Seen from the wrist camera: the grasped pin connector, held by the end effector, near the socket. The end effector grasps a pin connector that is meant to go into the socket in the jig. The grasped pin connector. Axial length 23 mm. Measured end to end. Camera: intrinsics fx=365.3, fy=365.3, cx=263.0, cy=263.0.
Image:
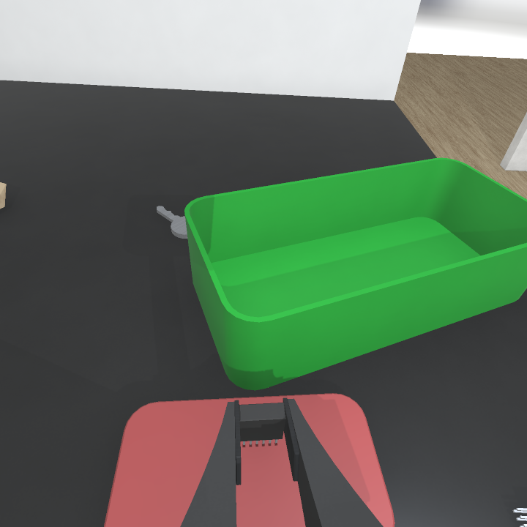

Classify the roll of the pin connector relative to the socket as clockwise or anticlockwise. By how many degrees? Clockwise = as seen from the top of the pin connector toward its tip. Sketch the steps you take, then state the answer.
Across its tip, its midline runs from (242, 440) to (276, 438)
Matched to the socket, that would run from (242, 440) to (276, 438)
So it's rolled about 0°
So: 0 degrees
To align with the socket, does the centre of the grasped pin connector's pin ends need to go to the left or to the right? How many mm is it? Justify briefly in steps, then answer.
Tip at (259, 439), socket at (259, 441)
Gap along the axis ≈ 1.5 mm
Pushed straight in, it lands at (259, 441)
Its miss has a component of 0.1 px to the left
Scale that way ≈ 2.51 px/mm
Offset = 0.1 / 2.51 = 0.0 mm
So: 0.0 mm
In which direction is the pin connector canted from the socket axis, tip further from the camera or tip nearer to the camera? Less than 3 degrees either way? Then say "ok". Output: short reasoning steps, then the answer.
If it were straight, the pin connector would be seen about 23° from end-on
It's seen about 23° from end-on
Its top leans 23 - 23 = 0°
So: ok
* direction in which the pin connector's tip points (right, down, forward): [-0.04, 0.75, 0.66]
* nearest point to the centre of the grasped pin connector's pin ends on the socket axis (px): (259, 439)
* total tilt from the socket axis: 0 degrees
